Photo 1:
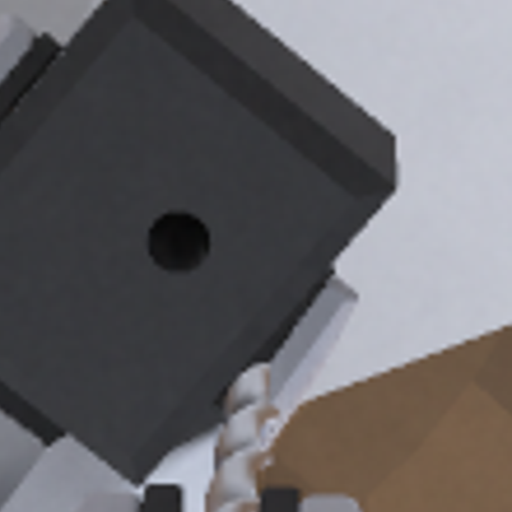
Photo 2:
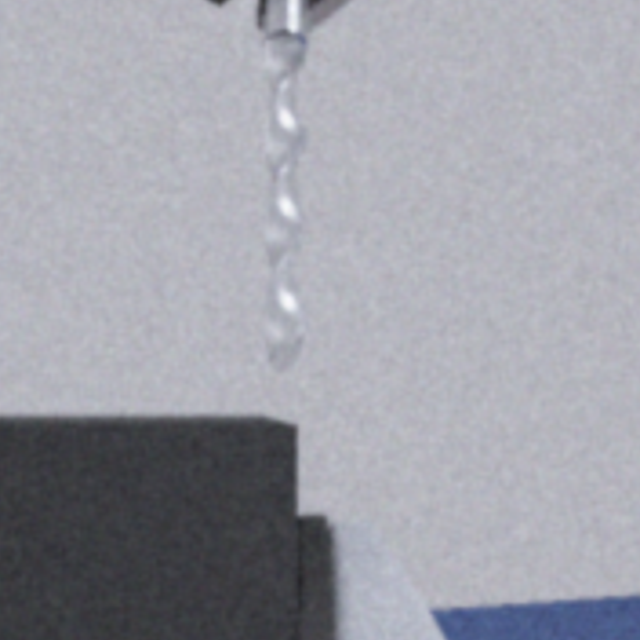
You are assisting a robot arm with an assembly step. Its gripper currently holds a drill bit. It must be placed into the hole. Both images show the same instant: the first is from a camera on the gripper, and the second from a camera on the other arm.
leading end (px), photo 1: (255, 387)
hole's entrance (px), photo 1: (178, 242)
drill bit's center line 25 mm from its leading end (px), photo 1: (237, 496)
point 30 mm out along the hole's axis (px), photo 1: (145, 342)
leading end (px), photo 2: (285, 358)
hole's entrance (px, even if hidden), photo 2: (156, 537)
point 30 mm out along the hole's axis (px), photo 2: (171, 238)
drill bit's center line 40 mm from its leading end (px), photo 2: (285, 17)
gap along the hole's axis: 16.2 mm
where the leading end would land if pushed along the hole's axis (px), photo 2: (284, 529)
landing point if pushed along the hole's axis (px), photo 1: (264, 330)
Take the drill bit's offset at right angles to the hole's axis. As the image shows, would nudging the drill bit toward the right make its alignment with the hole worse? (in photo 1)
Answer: Yes
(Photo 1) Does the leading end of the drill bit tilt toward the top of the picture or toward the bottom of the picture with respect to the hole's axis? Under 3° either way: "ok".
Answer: ok
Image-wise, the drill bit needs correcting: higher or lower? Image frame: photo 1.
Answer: Higher
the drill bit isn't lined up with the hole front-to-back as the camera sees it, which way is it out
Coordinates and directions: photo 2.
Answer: forward, toward the camera
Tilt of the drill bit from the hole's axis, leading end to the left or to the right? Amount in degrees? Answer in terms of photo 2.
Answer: 0°
